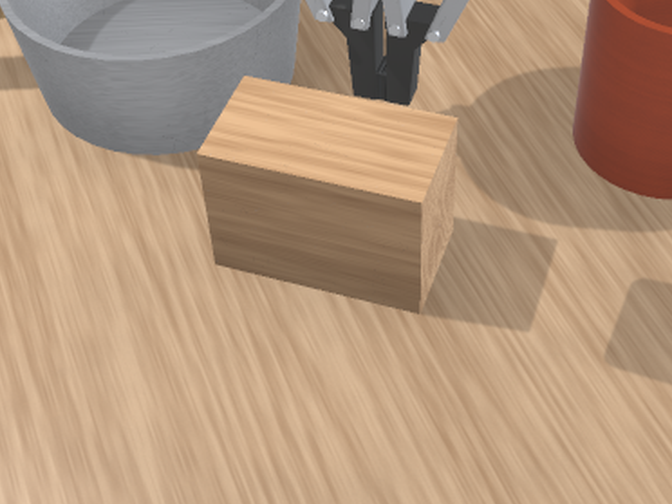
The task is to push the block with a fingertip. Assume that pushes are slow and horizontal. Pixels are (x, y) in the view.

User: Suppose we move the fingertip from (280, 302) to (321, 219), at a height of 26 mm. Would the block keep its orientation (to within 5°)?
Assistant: Yes.

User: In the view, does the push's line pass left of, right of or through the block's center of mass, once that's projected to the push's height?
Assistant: Through it

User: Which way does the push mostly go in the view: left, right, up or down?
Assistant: up
